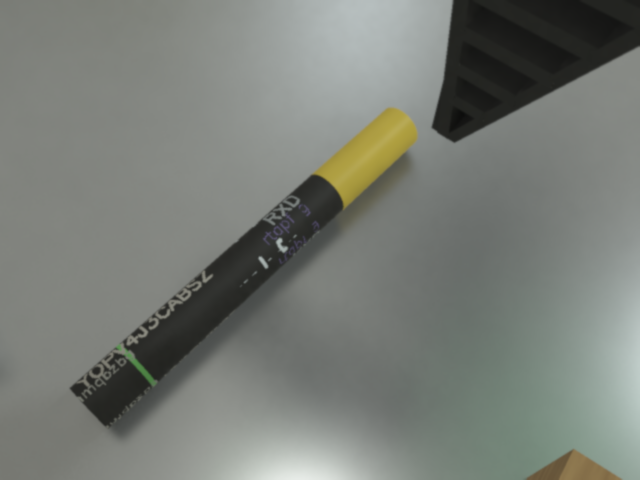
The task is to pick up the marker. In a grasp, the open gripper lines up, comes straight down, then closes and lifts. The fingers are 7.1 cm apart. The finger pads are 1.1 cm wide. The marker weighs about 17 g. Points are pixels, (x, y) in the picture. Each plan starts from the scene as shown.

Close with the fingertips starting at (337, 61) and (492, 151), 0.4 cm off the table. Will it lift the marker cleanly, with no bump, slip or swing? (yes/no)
no

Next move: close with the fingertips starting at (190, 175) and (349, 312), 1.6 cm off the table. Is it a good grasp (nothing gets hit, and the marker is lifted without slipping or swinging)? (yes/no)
no

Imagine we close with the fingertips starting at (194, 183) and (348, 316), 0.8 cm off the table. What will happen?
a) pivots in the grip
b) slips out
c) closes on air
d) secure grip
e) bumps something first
d
